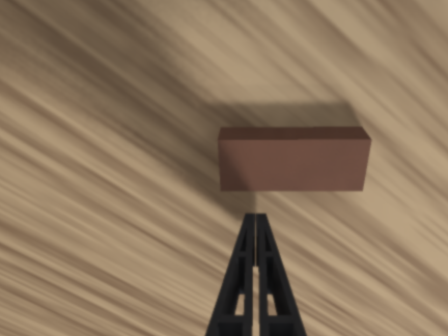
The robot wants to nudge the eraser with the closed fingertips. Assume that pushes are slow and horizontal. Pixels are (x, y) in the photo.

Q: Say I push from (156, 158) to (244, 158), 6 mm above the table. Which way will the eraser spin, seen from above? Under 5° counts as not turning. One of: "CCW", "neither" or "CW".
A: neither

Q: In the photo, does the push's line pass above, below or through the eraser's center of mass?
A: Through it

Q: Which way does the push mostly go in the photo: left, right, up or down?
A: right
